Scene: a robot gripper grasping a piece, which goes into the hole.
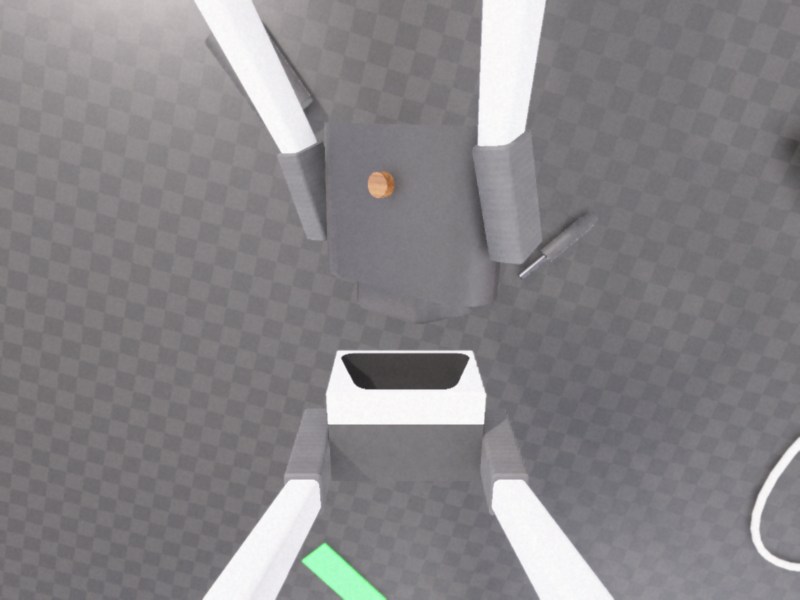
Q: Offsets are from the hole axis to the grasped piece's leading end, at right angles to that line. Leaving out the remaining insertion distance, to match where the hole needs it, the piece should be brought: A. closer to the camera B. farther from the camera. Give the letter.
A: A
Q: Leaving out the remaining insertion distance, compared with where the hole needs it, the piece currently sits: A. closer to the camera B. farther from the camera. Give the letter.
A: B
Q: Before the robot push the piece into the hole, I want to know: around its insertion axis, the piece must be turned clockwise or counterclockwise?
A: Counterclockwise
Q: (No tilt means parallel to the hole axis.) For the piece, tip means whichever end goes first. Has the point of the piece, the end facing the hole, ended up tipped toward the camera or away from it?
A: Toward the camera
